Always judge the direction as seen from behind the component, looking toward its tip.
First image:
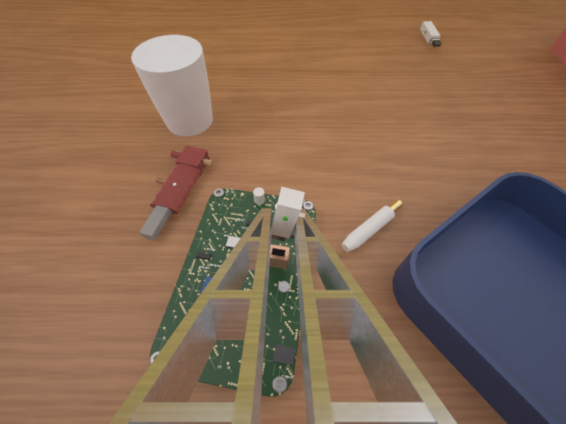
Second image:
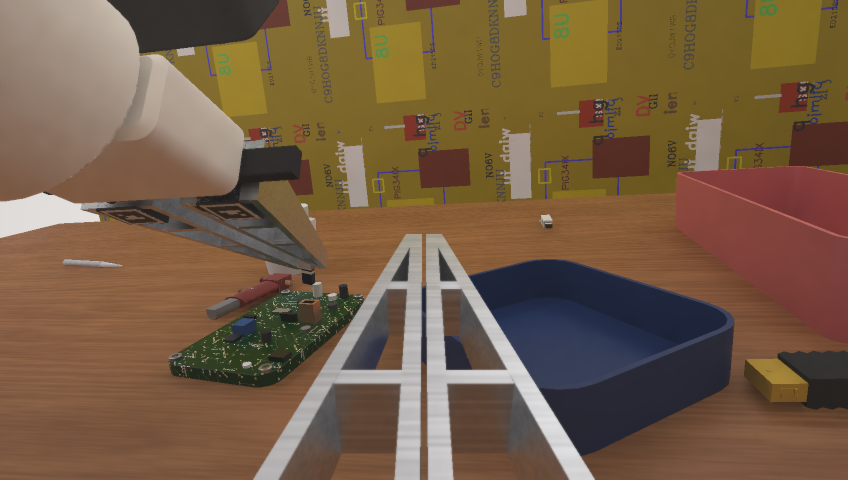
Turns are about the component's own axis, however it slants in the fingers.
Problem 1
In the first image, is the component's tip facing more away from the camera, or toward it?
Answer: away
